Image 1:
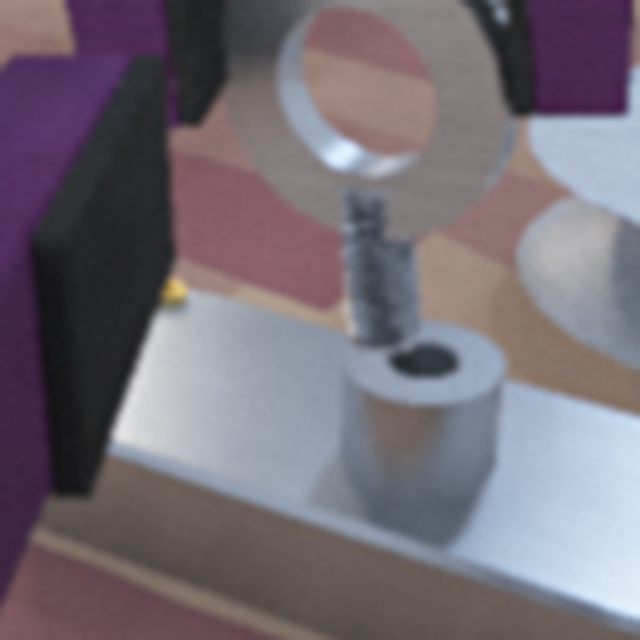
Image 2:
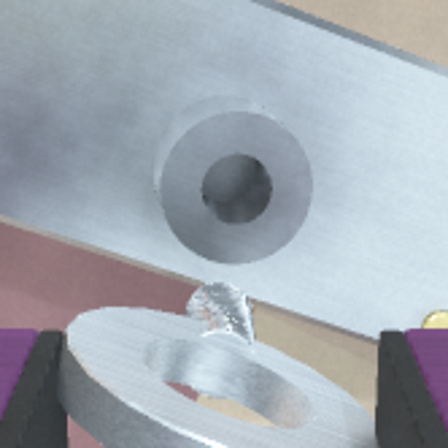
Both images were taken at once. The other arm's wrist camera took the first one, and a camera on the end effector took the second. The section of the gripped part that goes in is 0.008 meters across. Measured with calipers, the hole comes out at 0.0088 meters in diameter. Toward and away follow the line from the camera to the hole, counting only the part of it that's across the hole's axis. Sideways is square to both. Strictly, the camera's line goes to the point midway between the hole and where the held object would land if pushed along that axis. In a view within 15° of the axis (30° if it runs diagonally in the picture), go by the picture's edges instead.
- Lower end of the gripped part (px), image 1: (386, 338)
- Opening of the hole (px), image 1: (423, 360)
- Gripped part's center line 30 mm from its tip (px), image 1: (366, 78)
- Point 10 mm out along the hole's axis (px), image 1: (428, 284)
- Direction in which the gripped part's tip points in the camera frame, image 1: [0.06, 0.93, 0.36]
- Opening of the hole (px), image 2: (236, 189)
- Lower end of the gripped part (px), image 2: (218, 312)
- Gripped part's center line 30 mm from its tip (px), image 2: (220, 406)
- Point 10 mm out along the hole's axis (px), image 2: (248, 207)
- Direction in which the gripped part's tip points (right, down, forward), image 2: [-0.01, -0.34, 0.94]
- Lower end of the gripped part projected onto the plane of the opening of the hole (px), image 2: (209, 289)
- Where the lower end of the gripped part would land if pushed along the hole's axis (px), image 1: (382, 415)

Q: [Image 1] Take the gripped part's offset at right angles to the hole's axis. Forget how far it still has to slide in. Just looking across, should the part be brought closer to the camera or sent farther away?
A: farther away

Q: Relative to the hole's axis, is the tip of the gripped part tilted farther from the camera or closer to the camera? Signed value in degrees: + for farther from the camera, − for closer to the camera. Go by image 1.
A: -1

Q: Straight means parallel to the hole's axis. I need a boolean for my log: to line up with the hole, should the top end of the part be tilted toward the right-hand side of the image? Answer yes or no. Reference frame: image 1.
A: yes

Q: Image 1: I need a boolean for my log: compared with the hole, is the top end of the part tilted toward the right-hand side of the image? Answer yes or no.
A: no

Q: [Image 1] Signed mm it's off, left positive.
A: 4.3 mm
